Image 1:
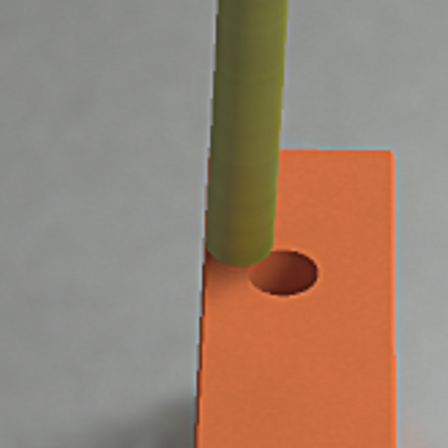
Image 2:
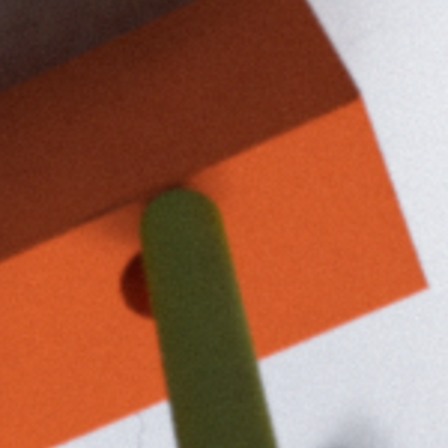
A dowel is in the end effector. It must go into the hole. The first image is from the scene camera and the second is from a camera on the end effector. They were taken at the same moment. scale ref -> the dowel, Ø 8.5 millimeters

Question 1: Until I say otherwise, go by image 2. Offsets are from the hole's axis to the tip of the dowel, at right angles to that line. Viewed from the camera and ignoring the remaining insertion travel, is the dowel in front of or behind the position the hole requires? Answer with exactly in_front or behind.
in_front
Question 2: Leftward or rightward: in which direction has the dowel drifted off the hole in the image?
Rightward
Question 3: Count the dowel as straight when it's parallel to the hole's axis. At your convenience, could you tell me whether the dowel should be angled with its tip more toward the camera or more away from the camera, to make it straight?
Away
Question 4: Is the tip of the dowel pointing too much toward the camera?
Yes
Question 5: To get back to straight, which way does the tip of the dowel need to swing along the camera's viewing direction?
Away from the camera
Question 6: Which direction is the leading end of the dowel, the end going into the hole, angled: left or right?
right
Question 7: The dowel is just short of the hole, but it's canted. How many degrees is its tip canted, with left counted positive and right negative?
-3°
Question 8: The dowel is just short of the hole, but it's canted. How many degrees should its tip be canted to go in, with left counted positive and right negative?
+3°
